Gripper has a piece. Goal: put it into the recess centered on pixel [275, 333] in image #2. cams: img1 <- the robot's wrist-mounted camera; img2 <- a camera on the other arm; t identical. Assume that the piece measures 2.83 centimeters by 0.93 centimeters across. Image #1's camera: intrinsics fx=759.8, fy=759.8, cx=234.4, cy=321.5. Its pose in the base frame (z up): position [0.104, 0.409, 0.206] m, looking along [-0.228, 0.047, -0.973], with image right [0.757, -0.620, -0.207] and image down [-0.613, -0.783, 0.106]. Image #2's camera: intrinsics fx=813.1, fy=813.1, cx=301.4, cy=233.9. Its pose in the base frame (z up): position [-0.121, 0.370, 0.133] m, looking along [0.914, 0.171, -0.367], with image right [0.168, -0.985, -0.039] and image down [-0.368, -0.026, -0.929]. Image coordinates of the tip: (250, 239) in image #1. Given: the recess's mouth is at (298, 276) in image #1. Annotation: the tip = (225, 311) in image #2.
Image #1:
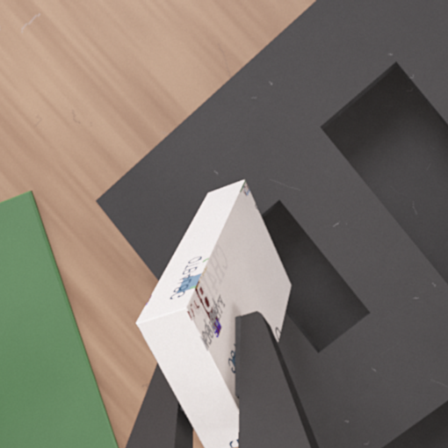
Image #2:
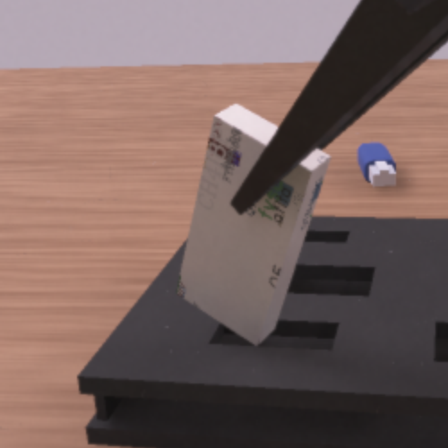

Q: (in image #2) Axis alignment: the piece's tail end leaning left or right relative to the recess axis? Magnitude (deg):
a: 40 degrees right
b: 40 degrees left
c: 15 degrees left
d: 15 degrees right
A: d
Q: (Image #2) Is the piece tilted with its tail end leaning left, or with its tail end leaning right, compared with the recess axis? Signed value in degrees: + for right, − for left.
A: 15
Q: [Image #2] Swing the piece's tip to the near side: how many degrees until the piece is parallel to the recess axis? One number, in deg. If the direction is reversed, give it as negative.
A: 19
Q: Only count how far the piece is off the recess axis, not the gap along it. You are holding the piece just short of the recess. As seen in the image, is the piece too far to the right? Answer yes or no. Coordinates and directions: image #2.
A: No
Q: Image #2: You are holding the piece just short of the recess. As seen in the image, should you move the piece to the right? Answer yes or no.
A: Yes
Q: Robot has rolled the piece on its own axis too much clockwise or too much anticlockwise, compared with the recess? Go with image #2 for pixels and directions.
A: clockwise
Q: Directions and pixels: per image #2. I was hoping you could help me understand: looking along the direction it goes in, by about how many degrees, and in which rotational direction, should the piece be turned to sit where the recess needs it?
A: 20° counterclockwise
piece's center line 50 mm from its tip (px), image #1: (209, 353)
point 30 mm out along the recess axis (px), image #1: (280, 283)
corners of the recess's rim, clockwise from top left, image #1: (229, 241), (279, 199), (370, 312), (318, 353)
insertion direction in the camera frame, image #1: [0.21, -0.11, 0.97]
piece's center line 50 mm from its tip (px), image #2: (263, 169)
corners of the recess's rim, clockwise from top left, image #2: (223, 317), (339, 322), (332, 350), (208, 343)
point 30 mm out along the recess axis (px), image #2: (269, 235)
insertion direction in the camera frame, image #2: [0.04, 0.93, 0.37]
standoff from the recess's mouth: 7.6 mm
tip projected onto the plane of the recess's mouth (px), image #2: (227, 334)
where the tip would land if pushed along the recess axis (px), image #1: (256, 239)
